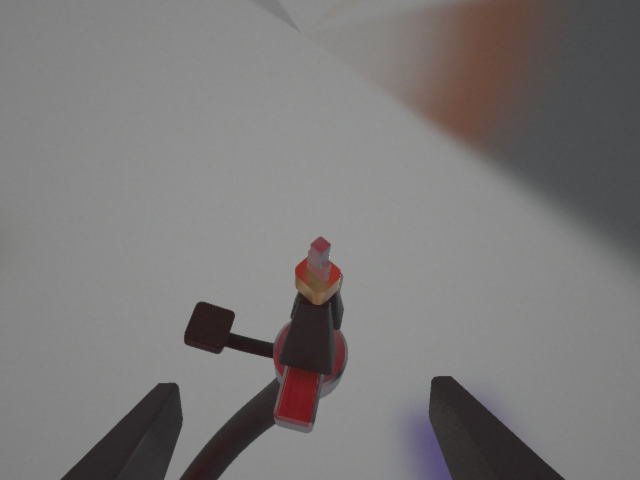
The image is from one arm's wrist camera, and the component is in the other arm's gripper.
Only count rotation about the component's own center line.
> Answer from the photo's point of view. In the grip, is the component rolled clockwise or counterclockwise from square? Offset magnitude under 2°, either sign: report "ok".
Clockwise
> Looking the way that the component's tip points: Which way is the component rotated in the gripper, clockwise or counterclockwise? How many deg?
Counterclockwise, 32°
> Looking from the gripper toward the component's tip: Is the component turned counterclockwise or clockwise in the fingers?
Counterclockwise
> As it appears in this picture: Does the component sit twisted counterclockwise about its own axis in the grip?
No
